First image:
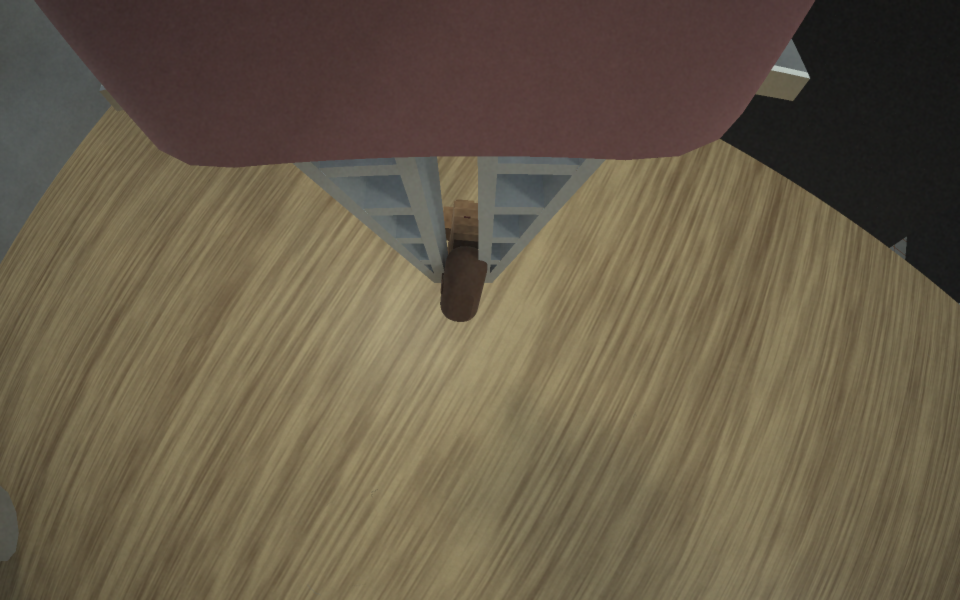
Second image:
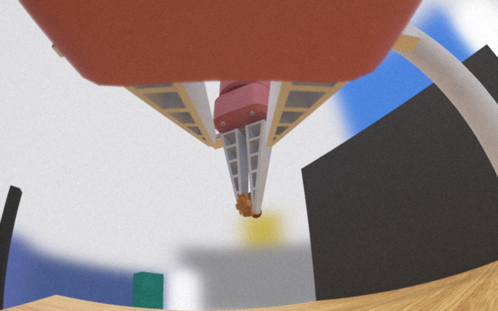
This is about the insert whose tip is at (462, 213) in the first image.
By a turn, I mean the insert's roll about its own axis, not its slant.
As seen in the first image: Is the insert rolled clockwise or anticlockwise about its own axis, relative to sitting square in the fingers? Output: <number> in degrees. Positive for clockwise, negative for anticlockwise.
+8
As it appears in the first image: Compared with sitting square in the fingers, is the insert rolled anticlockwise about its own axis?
no
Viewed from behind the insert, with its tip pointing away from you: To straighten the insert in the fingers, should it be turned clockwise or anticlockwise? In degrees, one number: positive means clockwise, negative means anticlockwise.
-8
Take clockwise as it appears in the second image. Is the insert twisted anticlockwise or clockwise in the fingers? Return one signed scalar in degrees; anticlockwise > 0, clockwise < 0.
+8
